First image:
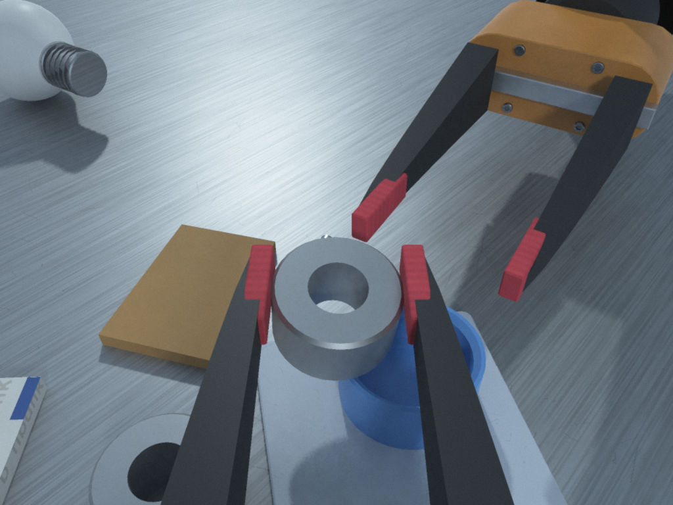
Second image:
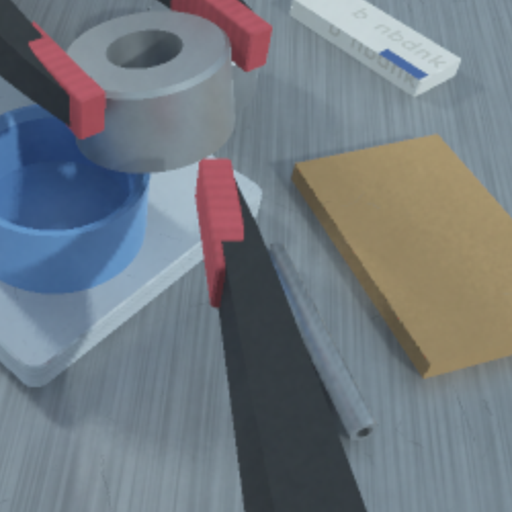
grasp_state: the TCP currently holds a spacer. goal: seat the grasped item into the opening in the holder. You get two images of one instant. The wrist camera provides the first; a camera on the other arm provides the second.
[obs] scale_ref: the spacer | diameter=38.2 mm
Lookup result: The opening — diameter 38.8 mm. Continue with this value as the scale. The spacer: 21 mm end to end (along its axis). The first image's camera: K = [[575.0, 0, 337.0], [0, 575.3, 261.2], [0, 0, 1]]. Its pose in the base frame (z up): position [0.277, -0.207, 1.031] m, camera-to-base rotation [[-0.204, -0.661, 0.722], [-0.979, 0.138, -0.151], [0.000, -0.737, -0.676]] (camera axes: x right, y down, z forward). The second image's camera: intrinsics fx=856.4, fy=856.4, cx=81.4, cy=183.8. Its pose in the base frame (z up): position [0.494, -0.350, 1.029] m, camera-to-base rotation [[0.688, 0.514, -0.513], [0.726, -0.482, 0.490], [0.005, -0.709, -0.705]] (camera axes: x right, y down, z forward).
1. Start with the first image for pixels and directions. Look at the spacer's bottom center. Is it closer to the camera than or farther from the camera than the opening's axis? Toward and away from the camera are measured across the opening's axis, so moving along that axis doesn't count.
farther
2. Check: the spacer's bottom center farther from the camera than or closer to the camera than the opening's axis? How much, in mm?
3 mm farther
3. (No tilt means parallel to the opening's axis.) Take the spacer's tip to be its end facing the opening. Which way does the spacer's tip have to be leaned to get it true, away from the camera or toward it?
Toward
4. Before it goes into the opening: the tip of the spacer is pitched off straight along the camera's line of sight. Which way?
Away from the lens
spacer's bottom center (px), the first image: (333, 323)
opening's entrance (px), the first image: (411, 349)
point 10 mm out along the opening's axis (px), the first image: (414, 328)
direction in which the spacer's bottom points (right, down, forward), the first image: [-0.07, 0.59, 0.80]
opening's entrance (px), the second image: (54, 164)
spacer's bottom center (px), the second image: (154, 124)
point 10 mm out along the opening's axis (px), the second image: (53, 132)
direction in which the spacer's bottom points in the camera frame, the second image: [0.16, 0.78, 0.60]
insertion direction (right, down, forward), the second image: [0.00, 0.71, 0.71]
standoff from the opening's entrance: 6 mm
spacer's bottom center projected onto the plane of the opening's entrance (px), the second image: (152, 141)
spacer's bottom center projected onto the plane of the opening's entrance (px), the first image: (333, 335)
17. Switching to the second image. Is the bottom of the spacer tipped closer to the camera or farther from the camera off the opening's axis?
closer
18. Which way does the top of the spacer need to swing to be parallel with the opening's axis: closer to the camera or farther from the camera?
closer
